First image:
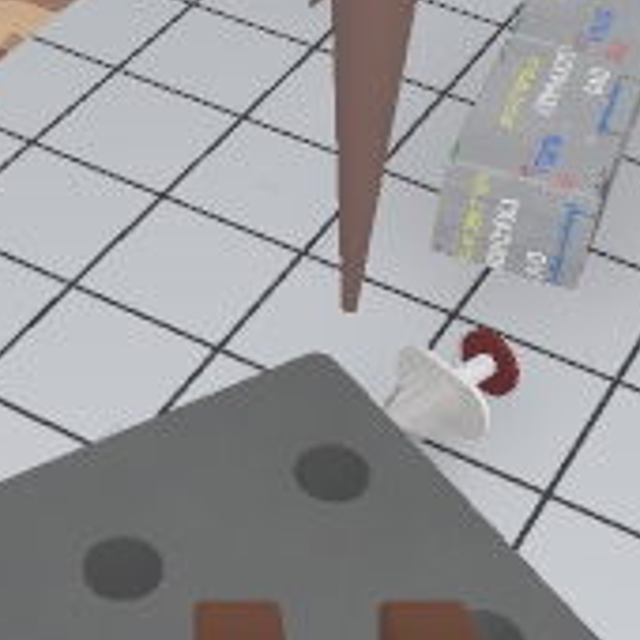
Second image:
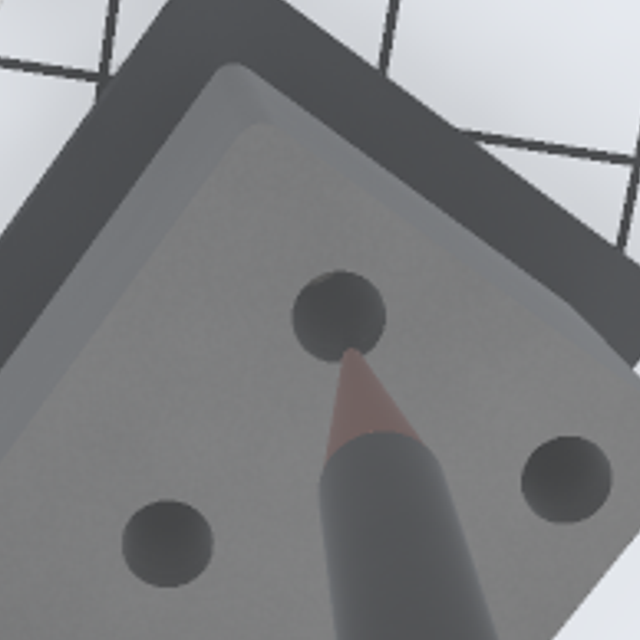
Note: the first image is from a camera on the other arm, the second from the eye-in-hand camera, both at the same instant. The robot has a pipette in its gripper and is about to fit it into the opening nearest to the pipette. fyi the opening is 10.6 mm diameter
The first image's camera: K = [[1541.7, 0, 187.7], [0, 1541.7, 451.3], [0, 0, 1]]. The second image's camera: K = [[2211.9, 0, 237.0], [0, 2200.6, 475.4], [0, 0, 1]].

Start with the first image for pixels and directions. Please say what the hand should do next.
Swing the pipette's rear end 3° right, pivoting on its tip. Shift the pipette 0.9 mm right and 2.0 mm closer to the camera. Then guide it straight in.
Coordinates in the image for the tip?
(349, 308)
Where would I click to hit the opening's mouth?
(332, 473)
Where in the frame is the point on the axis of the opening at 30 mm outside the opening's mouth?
(356, 310)
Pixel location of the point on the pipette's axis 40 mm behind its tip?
(372, 21)
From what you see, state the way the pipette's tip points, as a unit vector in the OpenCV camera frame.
[0.02, 0.69, 0.73]
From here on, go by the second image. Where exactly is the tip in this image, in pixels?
(351, 358)
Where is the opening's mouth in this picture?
(338, 317)
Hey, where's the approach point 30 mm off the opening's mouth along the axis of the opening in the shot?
(365, 378)
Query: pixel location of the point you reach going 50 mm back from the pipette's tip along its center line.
(383, 499)
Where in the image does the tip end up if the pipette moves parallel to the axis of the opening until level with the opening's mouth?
(327, 302)
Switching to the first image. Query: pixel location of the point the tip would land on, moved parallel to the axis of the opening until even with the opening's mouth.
(327, 461)
